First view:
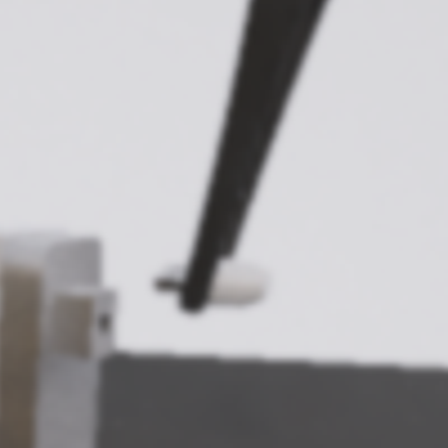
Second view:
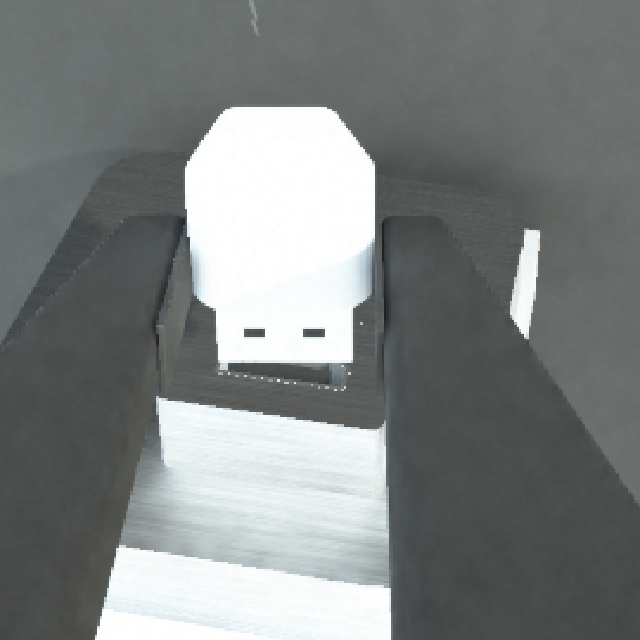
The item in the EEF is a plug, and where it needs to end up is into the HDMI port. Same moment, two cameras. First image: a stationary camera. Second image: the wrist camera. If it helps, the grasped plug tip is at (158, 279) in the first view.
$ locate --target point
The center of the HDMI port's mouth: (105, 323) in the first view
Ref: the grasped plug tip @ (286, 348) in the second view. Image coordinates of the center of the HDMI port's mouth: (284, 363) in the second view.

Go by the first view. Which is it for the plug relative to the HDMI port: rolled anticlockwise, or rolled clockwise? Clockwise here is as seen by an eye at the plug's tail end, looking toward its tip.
anticlockwise
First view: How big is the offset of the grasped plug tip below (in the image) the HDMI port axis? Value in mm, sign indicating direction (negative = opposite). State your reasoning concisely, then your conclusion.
Tip at (158, 279), HDMI port at (105, 323)
Gap along the axis ≈ 14.8 mm
Pushed straight in, it lands at (104, 275)
Its miss has a component of 48.1 px toward the top of the picture
Scale that way ≈ 3.77 px/mm
Offset = 48.1 / 3.77 = 12.8 mm
Answer: -12.8
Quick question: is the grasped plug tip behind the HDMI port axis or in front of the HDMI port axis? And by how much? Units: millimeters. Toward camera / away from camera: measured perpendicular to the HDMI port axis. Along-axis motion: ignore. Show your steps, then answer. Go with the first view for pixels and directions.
The first view: tip at (158, 279), HDMI port at (105, 323)
The second view: tip at (286, 348), HDMI port at (284, 363)
Let g be the gap along the axis, d the offset away from the first view's camera, and s the offset downward in the first view
s ≈ -12.7 mm
In the first view it looks 13.2 mm out along the axis: 0.97 g + 0.24 d = 13.2
In the second view it looks 0.2 mm across the axis (right is positive): -0.94 d + 0.34 s = 0.2
Solving: g = 14.8 mm, d = -4.8 mm
Answer: 4.8 mm in front
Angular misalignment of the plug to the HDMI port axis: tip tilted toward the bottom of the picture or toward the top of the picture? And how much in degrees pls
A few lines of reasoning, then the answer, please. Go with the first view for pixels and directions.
Tip at (158, 279)
20 mm back along its center line: (233, 283)
If it were straight, that would be at (233, 283)
The difference has a component of 0.0 px toward the bottom of the picture
At about 3.86 px/mm, that's 0.0 / 3.86 = 0.0 mm
Its tail end leans asin(0.0 / 20) = 0° that way
Answer: 0°
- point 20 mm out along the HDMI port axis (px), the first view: (178, 328)
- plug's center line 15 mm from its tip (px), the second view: (282, 238)
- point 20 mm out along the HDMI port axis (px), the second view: (279, 231)
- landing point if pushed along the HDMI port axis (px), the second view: (289, 446)
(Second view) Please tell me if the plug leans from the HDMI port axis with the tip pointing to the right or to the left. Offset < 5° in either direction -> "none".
none
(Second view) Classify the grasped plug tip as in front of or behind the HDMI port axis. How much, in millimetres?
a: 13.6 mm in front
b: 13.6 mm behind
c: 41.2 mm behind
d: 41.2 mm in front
a
